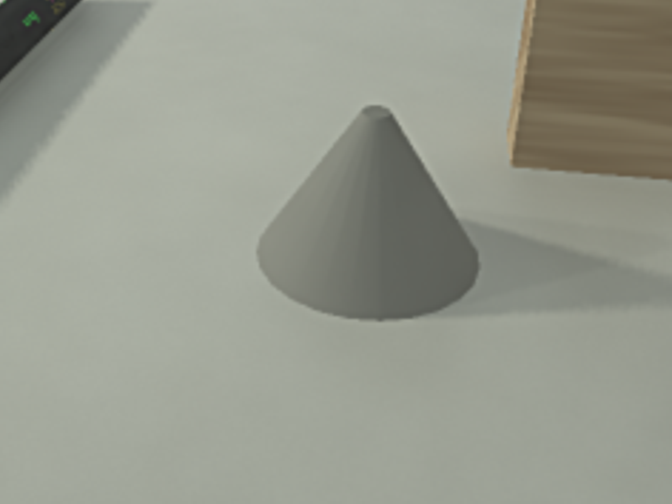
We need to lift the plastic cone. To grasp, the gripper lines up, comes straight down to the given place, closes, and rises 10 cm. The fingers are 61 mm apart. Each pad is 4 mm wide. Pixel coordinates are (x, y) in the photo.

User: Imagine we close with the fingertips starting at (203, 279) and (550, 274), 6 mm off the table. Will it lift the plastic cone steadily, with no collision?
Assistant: No.
